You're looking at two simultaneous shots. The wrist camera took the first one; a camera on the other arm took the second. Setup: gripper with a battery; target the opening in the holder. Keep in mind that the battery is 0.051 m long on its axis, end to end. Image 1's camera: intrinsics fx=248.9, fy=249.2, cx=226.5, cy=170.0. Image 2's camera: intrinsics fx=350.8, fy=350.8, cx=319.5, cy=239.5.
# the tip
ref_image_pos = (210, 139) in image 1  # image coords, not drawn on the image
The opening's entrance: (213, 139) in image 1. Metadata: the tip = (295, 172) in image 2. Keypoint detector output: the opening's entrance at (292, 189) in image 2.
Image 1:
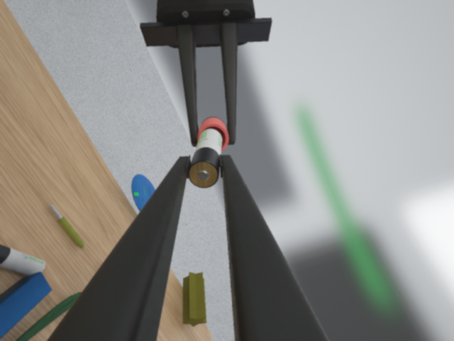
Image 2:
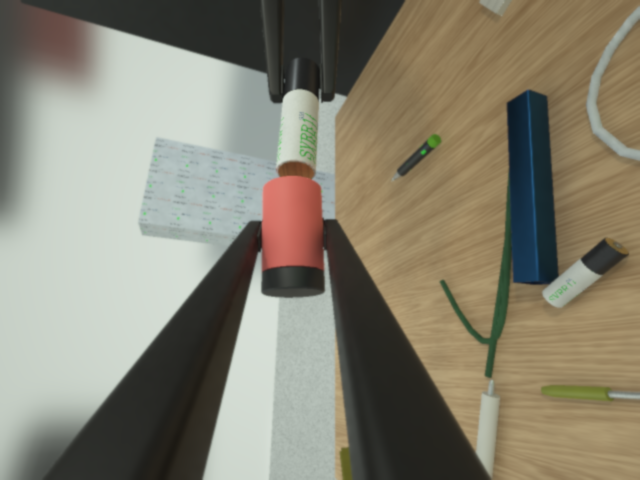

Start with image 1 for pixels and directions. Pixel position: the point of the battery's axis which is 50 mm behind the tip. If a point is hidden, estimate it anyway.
(203, 175)
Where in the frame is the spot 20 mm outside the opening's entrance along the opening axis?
(213, 146)
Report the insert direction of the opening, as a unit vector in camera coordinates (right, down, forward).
[-0.05, -0.32, 0.95]
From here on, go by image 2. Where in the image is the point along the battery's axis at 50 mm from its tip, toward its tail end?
(303, 72)
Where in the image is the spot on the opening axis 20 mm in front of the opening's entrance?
(291, 140)
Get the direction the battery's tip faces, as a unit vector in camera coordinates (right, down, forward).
[-0.03, 0.91, -0.40]
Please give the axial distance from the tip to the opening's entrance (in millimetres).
6.0 mm
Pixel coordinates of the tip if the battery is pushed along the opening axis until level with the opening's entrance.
(296, 187)
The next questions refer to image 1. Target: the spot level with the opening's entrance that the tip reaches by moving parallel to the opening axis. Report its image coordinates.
(210, 137)
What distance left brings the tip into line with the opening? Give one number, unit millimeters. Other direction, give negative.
-1.4
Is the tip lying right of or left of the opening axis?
Left
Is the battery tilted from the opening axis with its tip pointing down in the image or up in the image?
Up
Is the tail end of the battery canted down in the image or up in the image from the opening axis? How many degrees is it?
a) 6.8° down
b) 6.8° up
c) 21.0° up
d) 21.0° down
a
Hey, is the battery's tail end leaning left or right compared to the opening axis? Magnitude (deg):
Left, 3.6°
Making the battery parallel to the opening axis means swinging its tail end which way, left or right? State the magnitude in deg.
Right, 3.6°
